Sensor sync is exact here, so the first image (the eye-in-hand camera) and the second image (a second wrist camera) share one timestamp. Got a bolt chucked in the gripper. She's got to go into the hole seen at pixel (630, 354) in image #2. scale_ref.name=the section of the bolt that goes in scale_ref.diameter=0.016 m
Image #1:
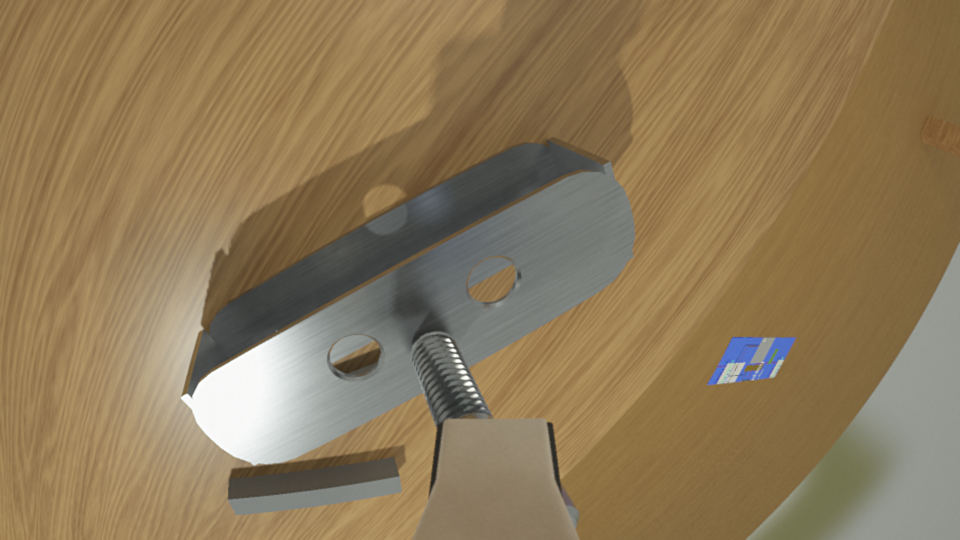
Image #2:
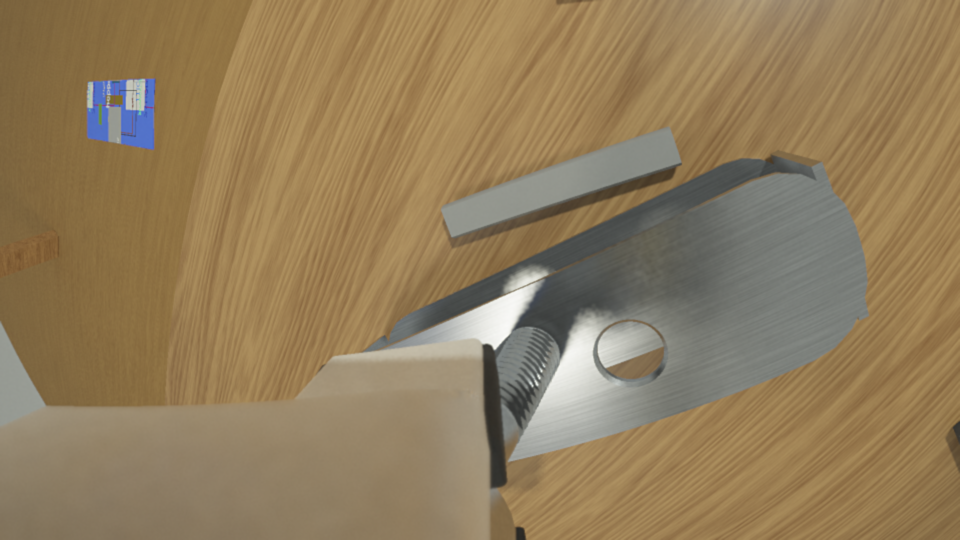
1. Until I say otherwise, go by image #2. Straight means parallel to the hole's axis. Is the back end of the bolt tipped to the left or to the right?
left

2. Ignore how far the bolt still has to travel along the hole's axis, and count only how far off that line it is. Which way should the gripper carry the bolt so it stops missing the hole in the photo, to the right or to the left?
It should carry it to the right.

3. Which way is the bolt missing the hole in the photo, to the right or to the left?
It's missing it to the left.

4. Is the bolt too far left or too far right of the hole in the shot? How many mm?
Left, 23.8 mm

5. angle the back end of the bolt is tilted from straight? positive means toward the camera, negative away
+4°

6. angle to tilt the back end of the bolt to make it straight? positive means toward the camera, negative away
-4°

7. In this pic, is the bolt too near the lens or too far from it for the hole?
Too far

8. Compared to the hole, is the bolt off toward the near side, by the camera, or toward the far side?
Toward the far side, 8.1 mm.

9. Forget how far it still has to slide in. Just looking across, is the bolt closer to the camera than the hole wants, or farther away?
farther away
